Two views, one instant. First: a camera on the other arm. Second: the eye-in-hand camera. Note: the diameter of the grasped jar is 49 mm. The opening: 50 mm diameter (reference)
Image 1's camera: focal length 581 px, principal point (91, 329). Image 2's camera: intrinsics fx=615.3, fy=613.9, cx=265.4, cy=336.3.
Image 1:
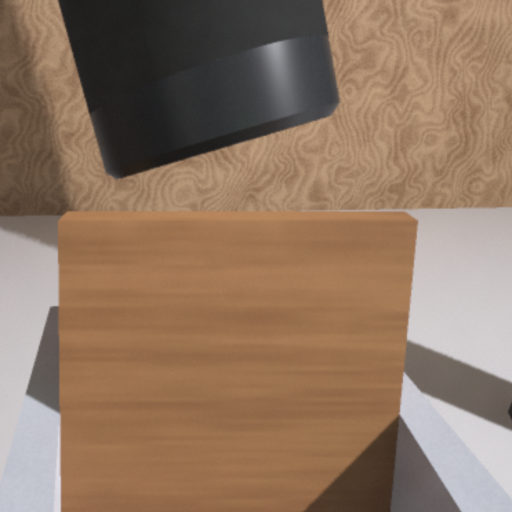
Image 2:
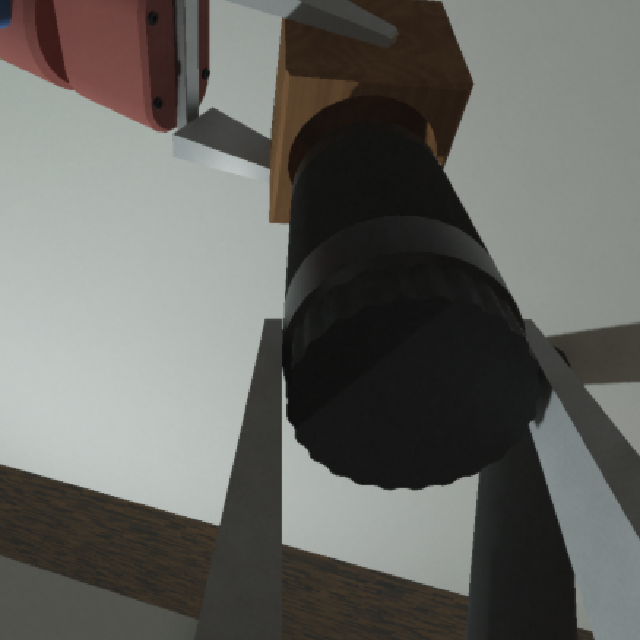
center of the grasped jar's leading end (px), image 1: (218, 149)
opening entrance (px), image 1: (206, 214)
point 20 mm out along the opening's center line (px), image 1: (210, 118)
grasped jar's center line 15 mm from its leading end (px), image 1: (202, 77)
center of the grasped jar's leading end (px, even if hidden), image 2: (366, 195)
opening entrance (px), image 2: (361, 164)
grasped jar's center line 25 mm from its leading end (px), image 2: (372, 226)
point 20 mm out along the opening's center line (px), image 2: (366, 201)
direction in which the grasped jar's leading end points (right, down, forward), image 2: [0.06, -0.56, 0.83]
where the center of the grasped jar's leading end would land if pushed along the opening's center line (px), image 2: (362, 170)
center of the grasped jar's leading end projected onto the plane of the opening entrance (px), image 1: (216, 214)

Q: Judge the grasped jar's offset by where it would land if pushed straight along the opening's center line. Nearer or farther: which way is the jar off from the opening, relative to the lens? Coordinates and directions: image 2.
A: Farther

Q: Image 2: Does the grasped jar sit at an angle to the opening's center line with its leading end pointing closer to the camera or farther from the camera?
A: farther

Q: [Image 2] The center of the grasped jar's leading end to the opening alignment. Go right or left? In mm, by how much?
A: 0.0 mm
